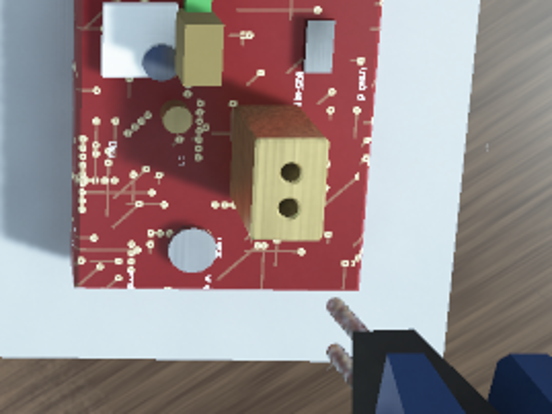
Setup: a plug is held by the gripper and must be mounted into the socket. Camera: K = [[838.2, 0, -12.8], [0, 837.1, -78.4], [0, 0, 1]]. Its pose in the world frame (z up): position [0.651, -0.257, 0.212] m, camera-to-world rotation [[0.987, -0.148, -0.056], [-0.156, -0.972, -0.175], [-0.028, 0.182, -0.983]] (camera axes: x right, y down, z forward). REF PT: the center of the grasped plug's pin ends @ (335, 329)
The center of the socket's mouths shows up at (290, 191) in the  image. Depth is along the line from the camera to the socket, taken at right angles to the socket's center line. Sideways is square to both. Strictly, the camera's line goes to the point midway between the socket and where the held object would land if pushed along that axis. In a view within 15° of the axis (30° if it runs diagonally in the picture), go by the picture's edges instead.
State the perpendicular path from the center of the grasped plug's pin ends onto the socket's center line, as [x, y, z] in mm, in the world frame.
[2.6, 4.1, 0.0]
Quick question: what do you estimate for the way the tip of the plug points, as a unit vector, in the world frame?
[-0.07, -0.13, -0.99]
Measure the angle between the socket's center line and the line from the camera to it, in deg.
33
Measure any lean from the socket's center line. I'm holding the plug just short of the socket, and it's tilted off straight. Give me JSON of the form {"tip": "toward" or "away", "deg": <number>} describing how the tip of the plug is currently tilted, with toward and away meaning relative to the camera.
{"tip": "away", "deg": 6}
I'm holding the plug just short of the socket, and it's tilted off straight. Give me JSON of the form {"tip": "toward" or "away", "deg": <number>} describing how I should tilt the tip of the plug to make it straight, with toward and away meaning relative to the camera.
{"tip": "toward", "deg": 6}
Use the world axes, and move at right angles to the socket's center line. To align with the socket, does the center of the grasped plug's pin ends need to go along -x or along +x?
+x
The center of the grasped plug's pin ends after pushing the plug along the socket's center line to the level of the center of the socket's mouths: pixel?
(273, 221)
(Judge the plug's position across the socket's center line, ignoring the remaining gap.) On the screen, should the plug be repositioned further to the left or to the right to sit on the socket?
It should be repositioned further to the right.
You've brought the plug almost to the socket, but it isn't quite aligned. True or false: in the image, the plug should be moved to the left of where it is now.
False
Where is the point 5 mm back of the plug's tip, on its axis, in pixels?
(356, 355)
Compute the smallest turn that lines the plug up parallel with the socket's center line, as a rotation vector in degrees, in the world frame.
[8, -4, 0]
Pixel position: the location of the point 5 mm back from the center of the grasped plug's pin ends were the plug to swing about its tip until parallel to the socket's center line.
(354, 361)
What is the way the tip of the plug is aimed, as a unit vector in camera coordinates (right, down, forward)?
[-0.02, -0.04, 1.00]
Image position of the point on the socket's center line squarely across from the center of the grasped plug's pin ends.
(356, 292)
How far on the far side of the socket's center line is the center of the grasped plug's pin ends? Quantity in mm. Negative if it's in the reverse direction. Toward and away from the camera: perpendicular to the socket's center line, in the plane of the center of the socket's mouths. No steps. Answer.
3
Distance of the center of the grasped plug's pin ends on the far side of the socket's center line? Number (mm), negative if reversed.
3
